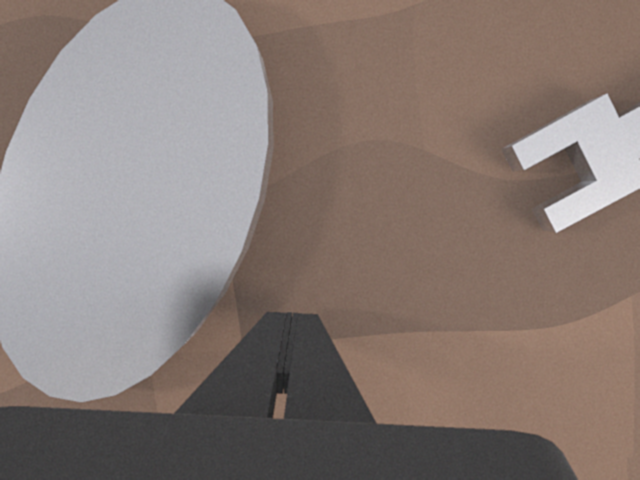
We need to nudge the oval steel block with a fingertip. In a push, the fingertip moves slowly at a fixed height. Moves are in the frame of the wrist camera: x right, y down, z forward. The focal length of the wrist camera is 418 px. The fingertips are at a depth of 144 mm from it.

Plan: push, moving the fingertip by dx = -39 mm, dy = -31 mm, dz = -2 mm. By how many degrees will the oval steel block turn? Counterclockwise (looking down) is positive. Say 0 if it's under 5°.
0
